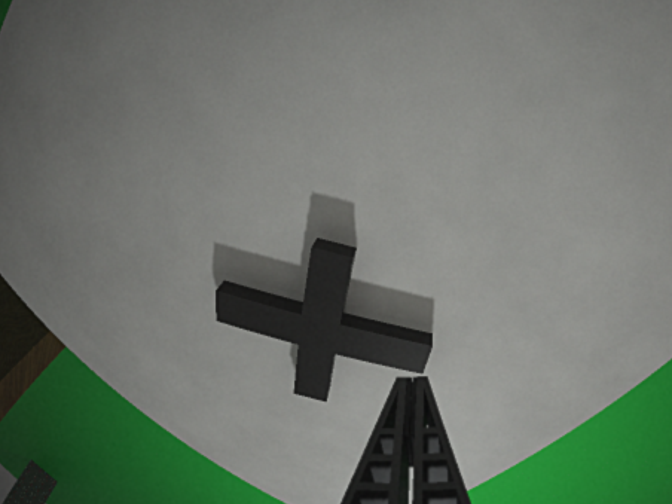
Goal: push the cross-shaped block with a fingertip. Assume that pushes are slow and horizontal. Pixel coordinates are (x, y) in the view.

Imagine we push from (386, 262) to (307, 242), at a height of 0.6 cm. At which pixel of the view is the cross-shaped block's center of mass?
(320, 328)

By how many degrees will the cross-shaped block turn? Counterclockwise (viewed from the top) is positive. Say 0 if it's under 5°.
24
